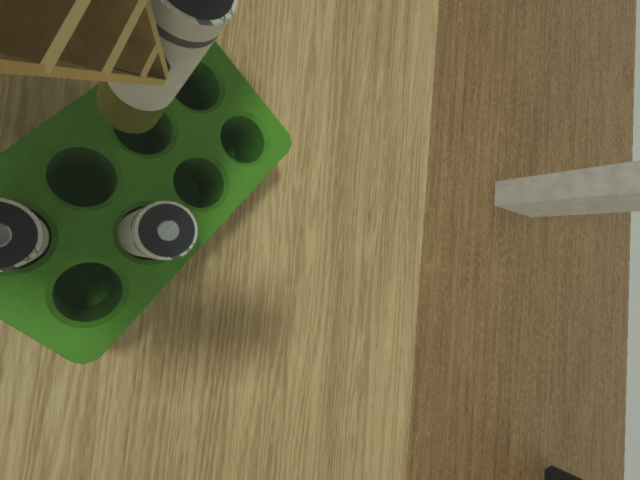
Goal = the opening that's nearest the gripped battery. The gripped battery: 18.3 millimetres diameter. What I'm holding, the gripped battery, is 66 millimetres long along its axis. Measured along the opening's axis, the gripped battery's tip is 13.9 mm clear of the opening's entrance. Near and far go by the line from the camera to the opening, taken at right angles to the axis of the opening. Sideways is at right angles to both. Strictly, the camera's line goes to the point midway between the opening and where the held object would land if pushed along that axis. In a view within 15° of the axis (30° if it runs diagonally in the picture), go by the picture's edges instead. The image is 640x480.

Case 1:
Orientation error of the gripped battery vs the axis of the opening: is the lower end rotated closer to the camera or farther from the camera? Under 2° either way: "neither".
Closer

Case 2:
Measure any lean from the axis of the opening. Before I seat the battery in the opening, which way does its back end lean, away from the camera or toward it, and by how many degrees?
Away from the camera, by 5 degrees.

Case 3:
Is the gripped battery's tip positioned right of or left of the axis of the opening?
Left
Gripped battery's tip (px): (128,106)
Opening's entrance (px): (144,125)
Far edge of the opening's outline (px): (157,103)
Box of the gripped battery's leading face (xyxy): [96, 78, 158, 134]
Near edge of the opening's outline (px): (131,149)
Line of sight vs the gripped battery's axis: 24°
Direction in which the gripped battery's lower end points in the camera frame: [-0.60, 0.08, 0.79]
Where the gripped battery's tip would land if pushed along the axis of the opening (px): (123,118)
